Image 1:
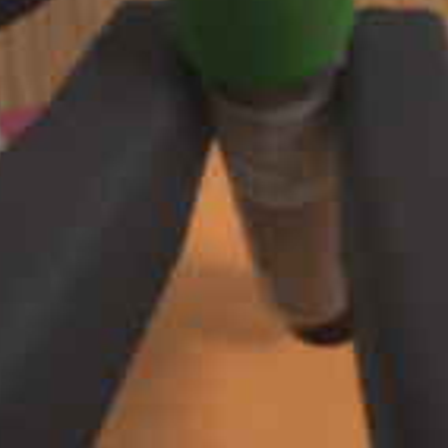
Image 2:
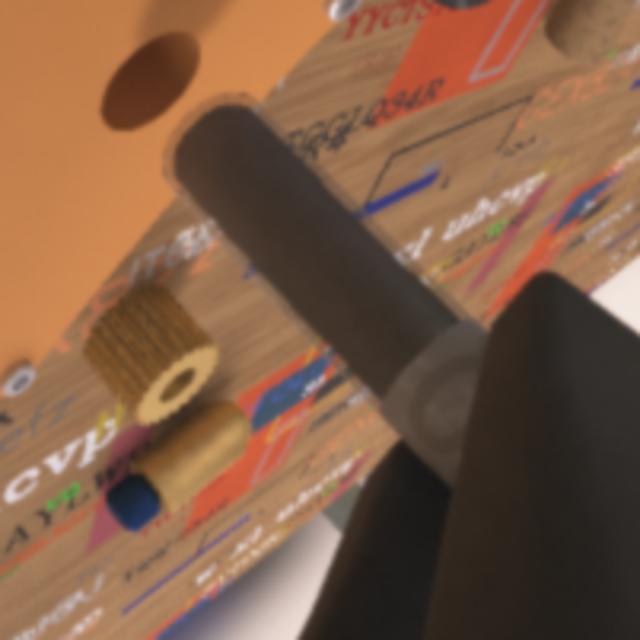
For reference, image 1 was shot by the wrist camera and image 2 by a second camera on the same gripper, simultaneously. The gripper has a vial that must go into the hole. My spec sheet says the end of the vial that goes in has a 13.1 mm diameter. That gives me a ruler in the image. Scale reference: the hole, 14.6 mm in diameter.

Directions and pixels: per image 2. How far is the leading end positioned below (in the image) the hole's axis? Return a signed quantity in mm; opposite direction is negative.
-0.4
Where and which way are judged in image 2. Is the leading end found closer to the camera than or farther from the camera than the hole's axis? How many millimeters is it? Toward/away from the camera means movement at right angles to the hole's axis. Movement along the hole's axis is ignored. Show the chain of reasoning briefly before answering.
Image 2: leading end at (206, 135), hole at (151, 82)
Image 1: leading end at (306, 284), hole at (326, 302)
Let g be the gap along the axis, d the offset away from image 2's camera, and s the offset downward in image 2
s ≈ -0.4 mm
In image 2 it looks 8.4 mm out along the axis: 0.84 g + 0.54 d = 8.4
In image 1 it looks -2.5 mm across the axis (right is positive): 0.57 d + 0.82 s = -2.5
Solving: g = 12.4 mm, d = -3.8 mm
Final answer: 3.8 mm closer
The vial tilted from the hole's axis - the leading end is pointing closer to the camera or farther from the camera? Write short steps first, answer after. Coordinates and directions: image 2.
Leading end at (206, 135)
30 mm back along its center line: (387, 327)
If it were straight, that would be at (391, 329)
The difference has a component of 3.6 px closer to the camera
At about 2.33 px/mm, that's 3.6 / 2.33 = 1.5 mm
Its back end leans asin(1.5 / 30) = 3° that way, so its leading end points farther from the camera
Final answer: Farther
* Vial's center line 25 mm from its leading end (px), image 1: (292, 199)
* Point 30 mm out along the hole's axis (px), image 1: (320, 200)
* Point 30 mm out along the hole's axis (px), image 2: (314, 256)
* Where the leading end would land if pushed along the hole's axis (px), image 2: (142, 66)
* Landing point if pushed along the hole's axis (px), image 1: (309, 321)
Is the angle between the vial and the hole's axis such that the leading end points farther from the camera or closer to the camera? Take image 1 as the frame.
Farther
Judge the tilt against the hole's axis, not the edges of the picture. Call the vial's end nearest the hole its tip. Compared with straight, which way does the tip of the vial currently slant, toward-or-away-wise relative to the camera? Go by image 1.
Away from the camera
